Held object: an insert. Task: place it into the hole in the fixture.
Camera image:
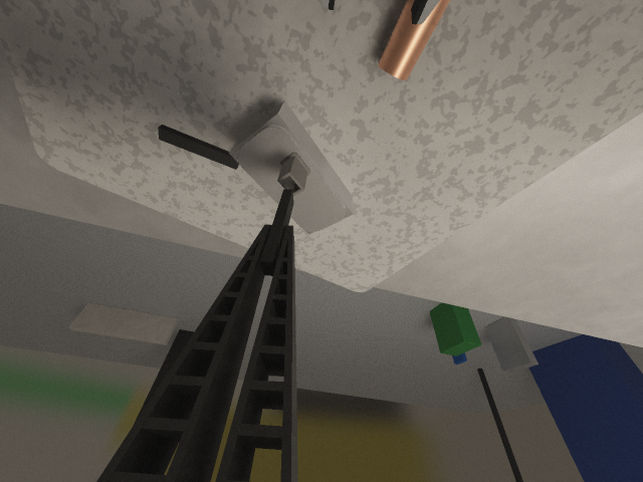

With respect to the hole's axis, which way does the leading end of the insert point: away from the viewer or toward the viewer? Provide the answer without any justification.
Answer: Away
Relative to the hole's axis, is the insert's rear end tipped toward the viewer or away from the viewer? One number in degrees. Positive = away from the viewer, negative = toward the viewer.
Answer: -4
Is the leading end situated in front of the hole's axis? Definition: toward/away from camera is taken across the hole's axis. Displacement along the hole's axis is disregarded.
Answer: No
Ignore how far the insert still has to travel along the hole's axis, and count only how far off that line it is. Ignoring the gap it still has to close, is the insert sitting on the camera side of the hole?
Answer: No
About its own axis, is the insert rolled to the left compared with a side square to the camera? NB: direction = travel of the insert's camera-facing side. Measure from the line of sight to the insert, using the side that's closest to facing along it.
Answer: Yes
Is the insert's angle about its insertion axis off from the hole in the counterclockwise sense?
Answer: No.
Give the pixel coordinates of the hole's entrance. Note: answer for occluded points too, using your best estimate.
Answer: [291, 185]
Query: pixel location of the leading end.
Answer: [289, 196]
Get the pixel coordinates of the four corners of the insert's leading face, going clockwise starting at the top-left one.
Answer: [284, 189], [292, 189], [293, 202], [286, 202]
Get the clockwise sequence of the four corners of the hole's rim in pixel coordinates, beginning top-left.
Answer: [281, 181], [289, 176], [300, 189], [292, 193]
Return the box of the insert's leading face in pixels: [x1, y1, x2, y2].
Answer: [284, 189, 293, 202]
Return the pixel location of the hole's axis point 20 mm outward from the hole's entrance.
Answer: [286, 203]
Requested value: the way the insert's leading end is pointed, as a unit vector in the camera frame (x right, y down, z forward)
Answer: [0.05, -0.68, 0.73]
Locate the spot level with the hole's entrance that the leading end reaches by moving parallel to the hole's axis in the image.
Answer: [290, 189]
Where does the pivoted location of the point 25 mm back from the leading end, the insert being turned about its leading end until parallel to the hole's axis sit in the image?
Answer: [282, 221]
